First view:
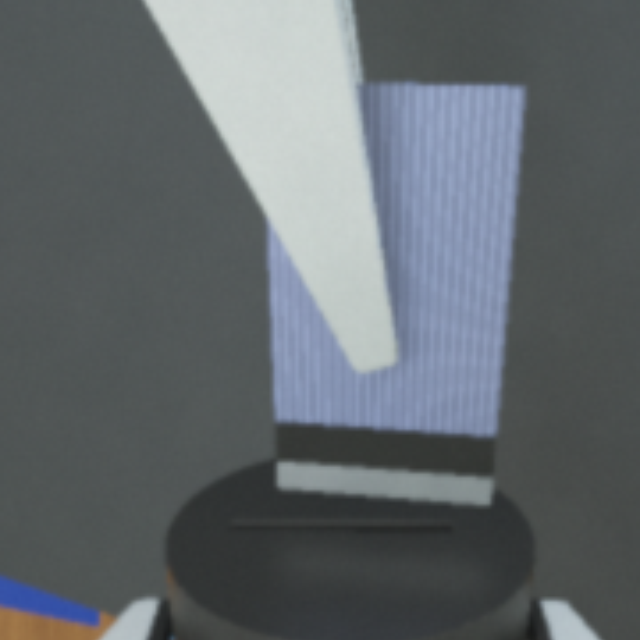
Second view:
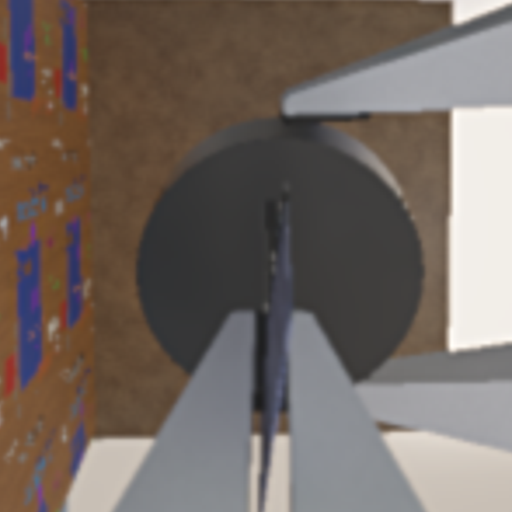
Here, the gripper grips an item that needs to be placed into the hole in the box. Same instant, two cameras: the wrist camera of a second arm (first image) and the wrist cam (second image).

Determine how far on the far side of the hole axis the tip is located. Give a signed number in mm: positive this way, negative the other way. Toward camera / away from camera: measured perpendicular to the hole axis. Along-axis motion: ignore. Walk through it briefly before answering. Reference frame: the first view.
The first view: tip at (382, 495), hole at (342, 525)
The second view: tip at (273, 266), hole at (273, 284)
Let g be the gap along the axis, d the offset away from the first view's camera, and s the offset to the right in the first view
s ≈ 5.4 mm
In the first view it looks 4.0 mm out along the axis: 0.86 g + 0.52 d - 0.01 s = 4.0
In the second view it looks 0.1 mm across the axis (right is positive): -1.0 d - 0.02 s = 0.1
Solving: g = 4.8 mm, d = -0.2 mm
=> -0.2

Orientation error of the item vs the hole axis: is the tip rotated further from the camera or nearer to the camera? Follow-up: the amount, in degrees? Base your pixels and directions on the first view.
0°

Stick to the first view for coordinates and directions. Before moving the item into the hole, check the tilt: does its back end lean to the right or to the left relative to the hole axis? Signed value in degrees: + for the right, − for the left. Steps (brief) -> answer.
Tip at (382, 495)
50 mm back along its center line: (391, 95)
If it were straight, that would be at (391, 95)
The difference has a component of 0.0 px to the left
At about 9.18 px/mm, that's 0.0 / 9.18 = 0.0 mm
Its back end leans asin(0.0 / 50) = 0° that way
=> 0

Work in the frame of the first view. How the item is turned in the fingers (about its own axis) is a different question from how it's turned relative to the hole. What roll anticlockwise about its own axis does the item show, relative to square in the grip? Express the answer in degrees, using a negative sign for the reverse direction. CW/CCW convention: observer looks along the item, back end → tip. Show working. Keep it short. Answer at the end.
Across its tip, its midline runs from (283, 487) to (485, 504)
Square in the fingers, that would run from (281, 493) to (484, 497)
So it's rolled about 7° clockwise
=> -7

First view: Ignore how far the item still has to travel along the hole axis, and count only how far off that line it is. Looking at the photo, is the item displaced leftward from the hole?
No

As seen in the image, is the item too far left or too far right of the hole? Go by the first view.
Too far right

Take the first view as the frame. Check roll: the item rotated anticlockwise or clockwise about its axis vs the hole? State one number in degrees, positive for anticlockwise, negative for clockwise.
-9

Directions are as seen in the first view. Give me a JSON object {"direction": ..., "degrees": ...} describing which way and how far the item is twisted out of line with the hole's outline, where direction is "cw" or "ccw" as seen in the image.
{"direction": "cw", "degrees": 9}
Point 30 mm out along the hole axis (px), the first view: (342, 314)
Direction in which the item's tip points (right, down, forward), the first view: [0.00, 0.89, 0.46]
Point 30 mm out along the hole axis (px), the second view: (272, 368)
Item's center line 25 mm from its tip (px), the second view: (273, 333)
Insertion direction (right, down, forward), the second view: [-0.01, -0.33, 0.95]
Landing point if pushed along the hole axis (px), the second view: (273, 255)
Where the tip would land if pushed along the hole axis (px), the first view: (381, 527)

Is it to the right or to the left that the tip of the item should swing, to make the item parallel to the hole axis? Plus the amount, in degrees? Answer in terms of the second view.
0°

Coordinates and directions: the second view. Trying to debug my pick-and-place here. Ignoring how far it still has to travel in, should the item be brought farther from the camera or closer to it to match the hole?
Farther
